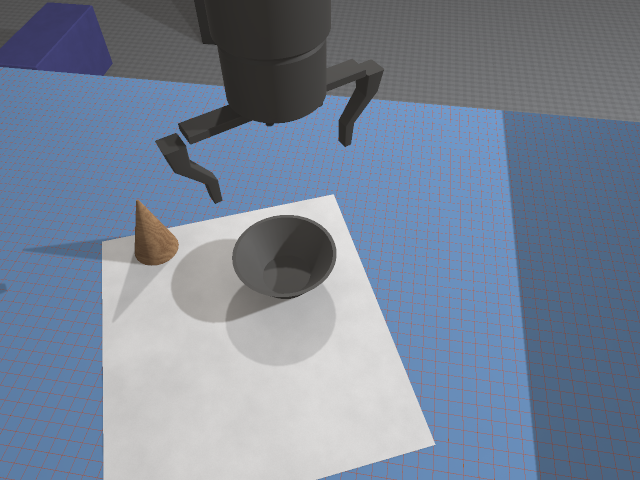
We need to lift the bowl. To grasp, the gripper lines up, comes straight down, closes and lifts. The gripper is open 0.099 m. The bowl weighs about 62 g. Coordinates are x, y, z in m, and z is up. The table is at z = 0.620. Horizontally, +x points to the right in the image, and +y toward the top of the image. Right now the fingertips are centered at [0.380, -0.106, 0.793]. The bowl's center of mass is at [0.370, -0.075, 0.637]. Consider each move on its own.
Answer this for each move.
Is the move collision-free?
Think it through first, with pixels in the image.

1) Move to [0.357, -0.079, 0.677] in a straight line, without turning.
Path of the gripper's tip: [283, 168] to [267, 243]
Height above the table: 0.173 m to 0.057 m
Nothing is in the way.
Answer: Yes.

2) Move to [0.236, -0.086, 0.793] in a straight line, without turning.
Path of the gripper's tip: [283, 168] to [88, 152]
Height above the table: 0.173 m to 0.173 m
Nothing is in the way.
Answer: Yes.
